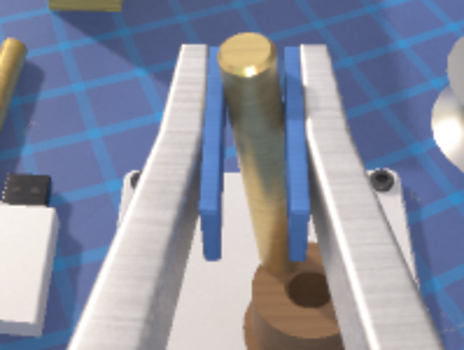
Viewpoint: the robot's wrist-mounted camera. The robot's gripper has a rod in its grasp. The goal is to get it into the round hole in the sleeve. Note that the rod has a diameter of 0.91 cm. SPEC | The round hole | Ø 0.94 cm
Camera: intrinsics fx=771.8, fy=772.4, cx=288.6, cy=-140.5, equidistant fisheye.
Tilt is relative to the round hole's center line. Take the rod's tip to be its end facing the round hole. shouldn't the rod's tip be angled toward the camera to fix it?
yes

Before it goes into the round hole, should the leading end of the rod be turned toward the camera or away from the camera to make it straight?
toward

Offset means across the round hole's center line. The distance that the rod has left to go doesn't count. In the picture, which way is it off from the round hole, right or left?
left

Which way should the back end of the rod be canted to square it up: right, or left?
It should be canted right.

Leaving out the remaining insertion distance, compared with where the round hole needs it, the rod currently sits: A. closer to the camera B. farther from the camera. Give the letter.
B

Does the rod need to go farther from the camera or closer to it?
Closer to the camera, by 7.1 mm.
